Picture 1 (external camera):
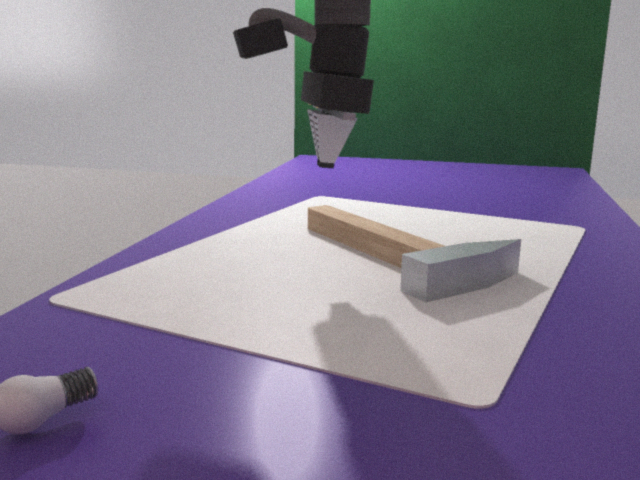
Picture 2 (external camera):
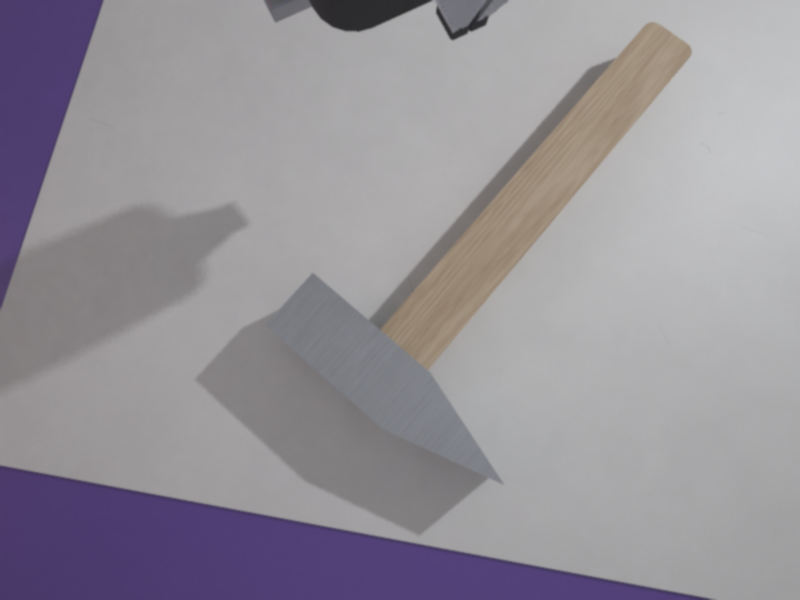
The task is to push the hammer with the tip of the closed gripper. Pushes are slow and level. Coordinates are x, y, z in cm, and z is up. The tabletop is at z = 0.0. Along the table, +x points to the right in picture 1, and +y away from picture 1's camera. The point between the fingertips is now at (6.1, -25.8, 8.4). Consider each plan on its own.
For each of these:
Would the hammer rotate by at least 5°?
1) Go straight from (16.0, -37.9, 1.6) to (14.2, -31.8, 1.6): Yes.
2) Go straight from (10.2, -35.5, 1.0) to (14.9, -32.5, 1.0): No.
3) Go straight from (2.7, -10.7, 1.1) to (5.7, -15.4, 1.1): No.
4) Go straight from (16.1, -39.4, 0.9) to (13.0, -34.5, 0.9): Yes.
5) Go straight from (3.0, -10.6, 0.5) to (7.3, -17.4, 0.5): No.
